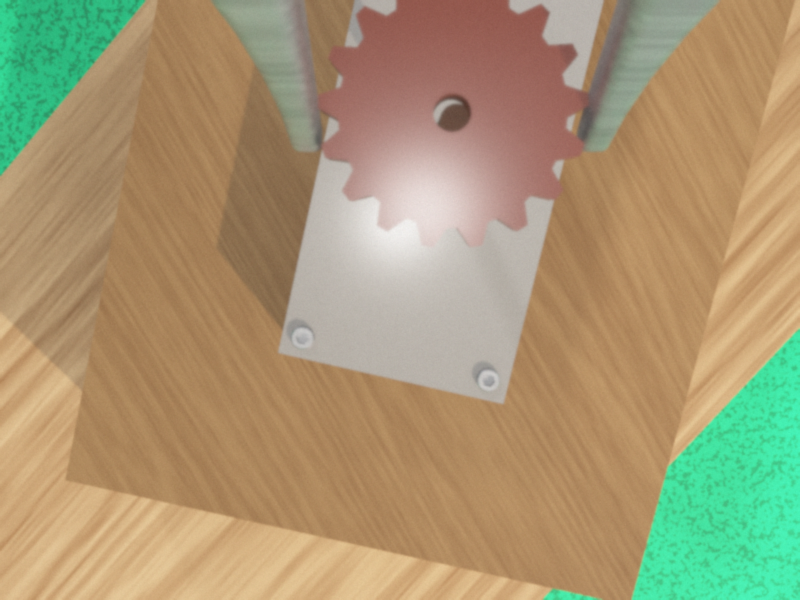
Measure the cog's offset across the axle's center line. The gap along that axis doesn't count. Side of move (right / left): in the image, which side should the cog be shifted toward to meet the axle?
Right
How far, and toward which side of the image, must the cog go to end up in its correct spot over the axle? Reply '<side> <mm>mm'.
right 1mm
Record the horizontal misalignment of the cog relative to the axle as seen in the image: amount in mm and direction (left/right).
1 mm left
